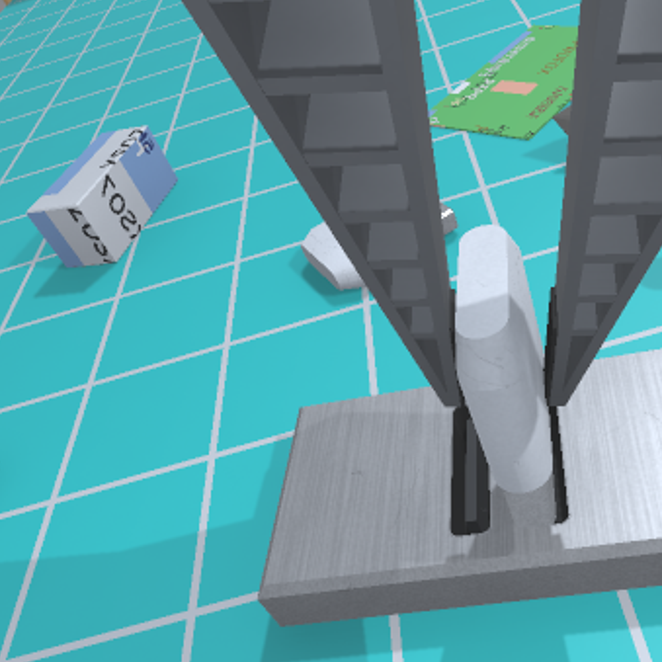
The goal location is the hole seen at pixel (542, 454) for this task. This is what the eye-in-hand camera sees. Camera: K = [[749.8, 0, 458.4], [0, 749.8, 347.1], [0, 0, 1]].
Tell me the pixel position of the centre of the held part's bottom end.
(531, 451)
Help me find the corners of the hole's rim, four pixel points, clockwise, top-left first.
(519, 396), (555, 391), (569, 522), (527, 527)
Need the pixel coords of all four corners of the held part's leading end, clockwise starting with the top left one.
(511, 390), (546, 385), (556, 525), (514, 529)
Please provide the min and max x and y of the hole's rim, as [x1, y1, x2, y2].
[519, 391, 569, 527]
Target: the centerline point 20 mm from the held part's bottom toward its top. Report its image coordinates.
(510, 377)
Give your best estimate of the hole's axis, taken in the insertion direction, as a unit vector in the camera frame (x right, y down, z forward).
[0.24, 0.71, 0.67]
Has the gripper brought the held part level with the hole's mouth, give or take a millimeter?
No
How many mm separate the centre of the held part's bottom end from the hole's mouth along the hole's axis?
10 mm
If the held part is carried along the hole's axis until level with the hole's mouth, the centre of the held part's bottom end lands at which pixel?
(540, 483)
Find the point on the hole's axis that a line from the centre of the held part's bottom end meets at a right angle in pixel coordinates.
(534, 422)
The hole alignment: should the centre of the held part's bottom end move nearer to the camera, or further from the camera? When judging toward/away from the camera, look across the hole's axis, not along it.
Further
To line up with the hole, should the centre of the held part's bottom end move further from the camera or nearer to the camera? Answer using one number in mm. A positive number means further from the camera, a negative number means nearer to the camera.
+7
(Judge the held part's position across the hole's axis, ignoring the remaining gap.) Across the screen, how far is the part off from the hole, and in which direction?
2 mm to the left
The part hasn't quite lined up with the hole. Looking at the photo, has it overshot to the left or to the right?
It has overshot to the left.
